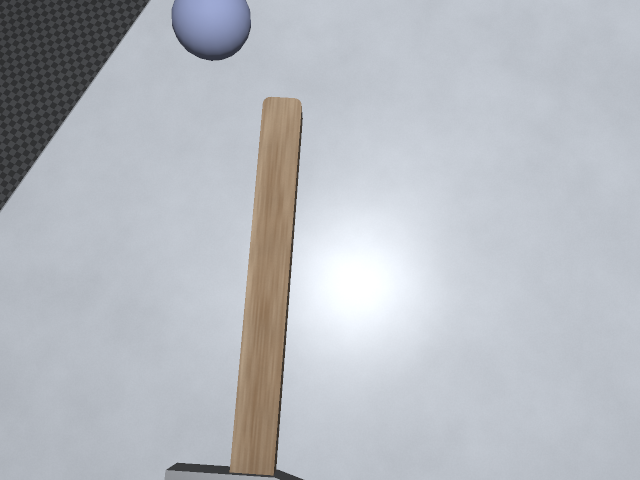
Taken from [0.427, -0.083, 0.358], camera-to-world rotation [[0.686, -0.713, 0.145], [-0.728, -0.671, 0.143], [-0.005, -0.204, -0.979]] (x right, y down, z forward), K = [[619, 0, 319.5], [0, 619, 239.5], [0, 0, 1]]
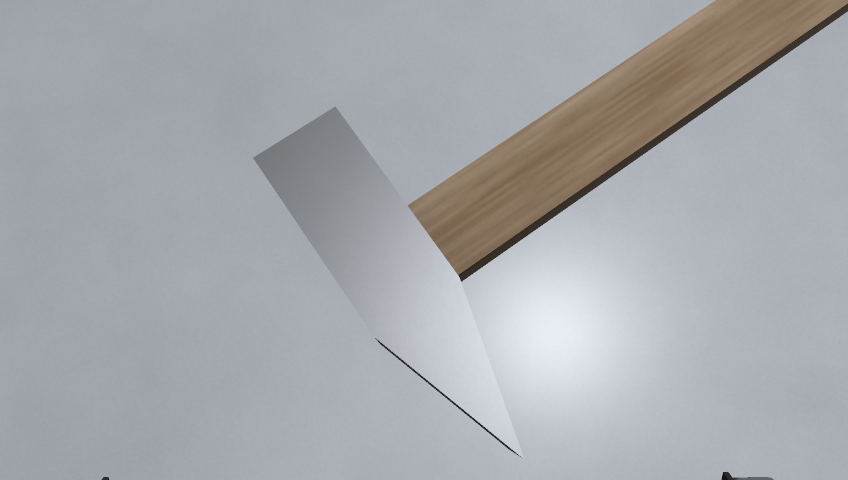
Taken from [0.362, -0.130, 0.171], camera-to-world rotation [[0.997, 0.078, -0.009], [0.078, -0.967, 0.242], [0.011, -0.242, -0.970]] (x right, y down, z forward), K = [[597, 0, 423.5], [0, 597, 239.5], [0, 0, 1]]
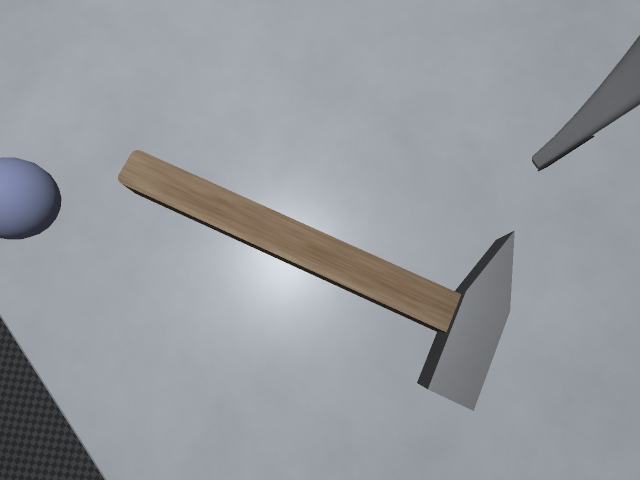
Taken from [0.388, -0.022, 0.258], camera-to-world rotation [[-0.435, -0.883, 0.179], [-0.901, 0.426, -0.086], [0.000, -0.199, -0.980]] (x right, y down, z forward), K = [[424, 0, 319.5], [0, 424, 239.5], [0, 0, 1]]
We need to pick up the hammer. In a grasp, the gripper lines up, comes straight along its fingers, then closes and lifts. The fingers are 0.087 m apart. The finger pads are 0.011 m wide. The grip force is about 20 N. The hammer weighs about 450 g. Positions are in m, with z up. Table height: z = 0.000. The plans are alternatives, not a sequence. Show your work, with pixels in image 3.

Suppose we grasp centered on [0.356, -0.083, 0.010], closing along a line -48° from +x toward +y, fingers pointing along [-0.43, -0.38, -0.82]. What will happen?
Open fingertips: [415, 404] and [464, 261]
Their height above the table: 0.010 m
Way in: clear.
The fingers overlap it by 0.016 m from their tips.
Width at the pads: 0.064 m
Once gripped, the pads press on it about 5° from head-on.
Weight: about 450 g
Center of mass: [445, 317]
The pads can hold that.
Answer: It's held firmly, and lifts cleanly.

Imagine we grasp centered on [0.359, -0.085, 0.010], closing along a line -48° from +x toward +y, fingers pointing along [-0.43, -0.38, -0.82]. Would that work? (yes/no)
Open fingertips: [414, 399] and [464, 256]
Their height above the table: 0.010 m
Way in: clear.
The fingers overlap it by 0.016 m from their tips.
Width at the pads: 0.061 m
Once gripped, the pads press on it about 5° from head-on.
Weight: about 450 g
Center of mass: [445, 317]
The pads can hold that.
Answer: yes
